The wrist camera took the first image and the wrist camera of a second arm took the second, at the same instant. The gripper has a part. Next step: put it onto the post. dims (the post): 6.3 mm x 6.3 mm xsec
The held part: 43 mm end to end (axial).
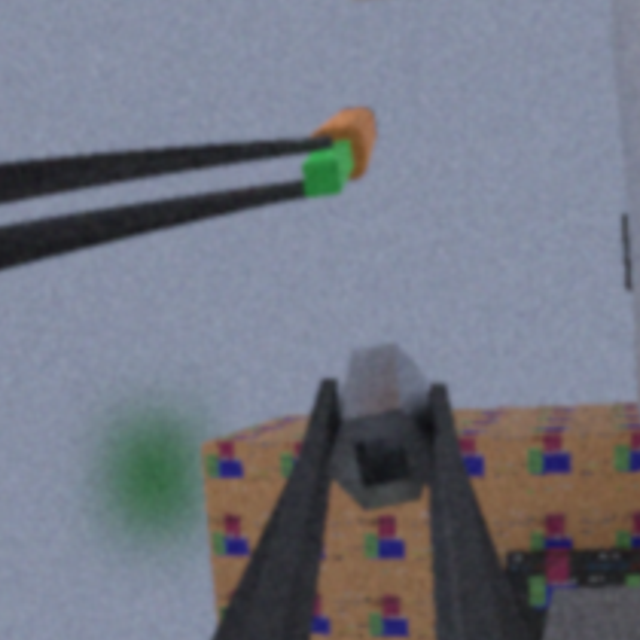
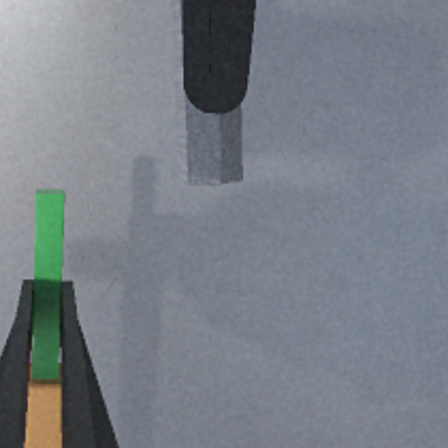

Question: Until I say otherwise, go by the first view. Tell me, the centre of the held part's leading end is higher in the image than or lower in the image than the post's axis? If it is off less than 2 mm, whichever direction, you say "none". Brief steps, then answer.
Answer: Leading end at [381, 381], post at [321, 178]
Gap along the axis ≈ 2.8 mm
Pushed straight on, it lands at [382, 376]
Its miss has a component of 198.3 px down in the image
Scale that way ≈ 5.46 px/mm
Offset = 198.3 / 5.46 = 36.3 mm
Final answer: lower
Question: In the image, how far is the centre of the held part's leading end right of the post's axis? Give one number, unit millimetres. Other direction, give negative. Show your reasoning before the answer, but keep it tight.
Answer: Leading end at [381, 381], post at [321, 178]
Gap along the axis ≈ 2.8 mm
Pushed straight on, it lands at [382, 376]
Its miss has a component of 60.1 px right
Scale that way ≈ 5.61 px/mm
Offset = 60.1 / 5.61 = 10.7 mm
Final answer: 10.7
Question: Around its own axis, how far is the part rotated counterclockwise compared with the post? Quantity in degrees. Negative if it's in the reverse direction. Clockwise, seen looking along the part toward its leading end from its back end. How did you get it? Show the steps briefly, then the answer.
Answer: Across its leading end, its midline runs from [342, 390] to [421, 373]
Matched to the post, that would run from [341, 386] to [422, 377]
So it's rolled about 5° counterclockwise
Final answer: 5
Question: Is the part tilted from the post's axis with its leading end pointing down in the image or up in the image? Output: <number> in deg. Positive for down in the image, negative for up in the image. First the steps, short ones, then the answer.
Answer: Leading end at [381, 381]
30 mm back along its center line: [382, 431]
If it were straight, that would be at [379, 448]
The difference has a component of 16.5 px up in the image
At about 6.14 px/mm, that's 16.5 / 6.14 = 2.7 mm
Its back end leans asin(2.7 / 30) = 5° that way, so its leading end points down in the image
Final answer: 5
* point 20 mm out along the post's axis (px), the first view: [311, 194]
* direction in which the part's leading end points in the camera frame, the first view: [0.02, -0.23, 0.97]
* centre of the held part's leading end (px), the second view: [210, 180]
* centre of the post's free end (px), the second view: [50, 191]
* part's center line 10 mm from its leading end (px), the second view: [209, 138]
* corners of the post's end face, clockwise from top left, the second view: [36, 188], [64, 189], [64, 194], [35, 193]
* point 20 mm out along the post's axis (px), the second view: [52, 101]
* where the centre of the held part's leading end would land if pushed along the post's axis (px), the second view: [209, 192]
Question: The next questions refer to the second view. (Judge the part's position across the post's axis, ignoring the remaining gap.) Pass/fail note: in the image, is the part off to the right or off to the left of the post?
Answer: Off to the right
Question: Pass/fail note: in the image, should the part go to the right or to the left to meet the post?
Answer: To the left
